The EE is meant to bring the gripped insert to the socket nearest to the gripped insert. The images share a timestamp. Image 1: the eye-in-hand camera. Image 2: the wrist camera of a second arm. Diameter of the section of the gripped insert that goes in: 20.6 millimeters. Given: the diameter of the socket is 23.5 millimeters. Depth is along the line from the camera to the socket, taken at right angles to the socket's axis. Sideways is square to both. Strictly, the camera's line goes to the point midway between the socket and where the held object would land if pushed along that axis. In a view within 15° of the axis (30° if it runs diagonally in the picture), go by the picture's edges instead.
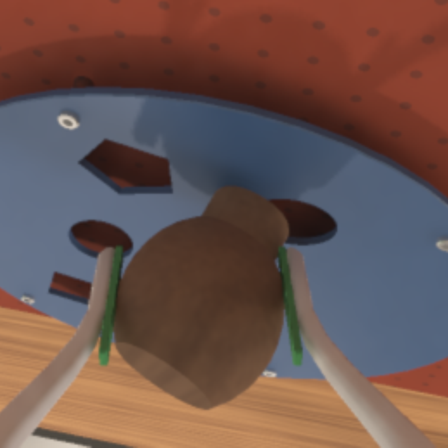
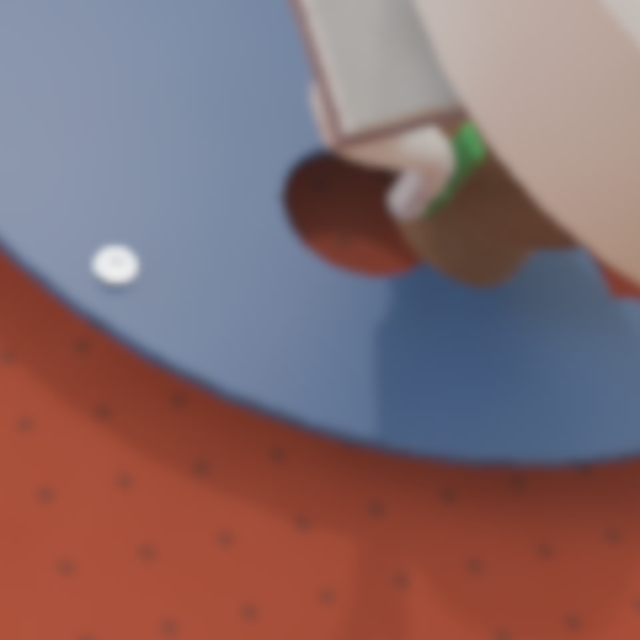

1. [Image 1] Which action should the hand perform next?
Tilt the gripped insert's rear end 18° right, pivoting on its tip. Move the gripped insert 10 mm right and 8 mm away from the camera. Then slide it straight in.
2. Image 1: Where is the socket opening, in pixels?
(291, 223)
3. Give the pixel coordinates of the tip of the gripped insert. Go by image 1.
(252, 211)
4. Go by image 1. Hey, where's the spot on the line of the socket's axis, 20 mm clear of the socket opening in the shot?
(282, 299)
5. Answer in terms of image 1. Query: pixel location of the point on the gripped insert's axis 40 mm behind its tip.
(169, 363)
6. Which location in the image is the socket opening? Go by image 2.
(362, 208)
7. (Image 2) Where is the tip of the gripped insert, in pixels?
(453, 230)
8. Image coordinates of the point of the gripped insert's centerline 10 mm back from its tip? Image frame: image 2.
(492, 183)
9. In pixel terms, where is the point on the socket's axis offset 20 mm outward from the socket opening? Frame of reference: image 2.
(398, 114)
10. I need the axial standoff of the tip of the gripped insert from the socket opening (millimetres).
3 mm
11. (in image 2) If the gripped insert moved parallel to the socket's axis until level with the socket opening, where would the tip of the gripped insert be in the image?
(447, 244)
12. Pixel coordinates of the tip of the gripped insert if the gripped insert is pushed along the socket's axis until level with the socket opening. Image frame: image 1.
(253, 200)
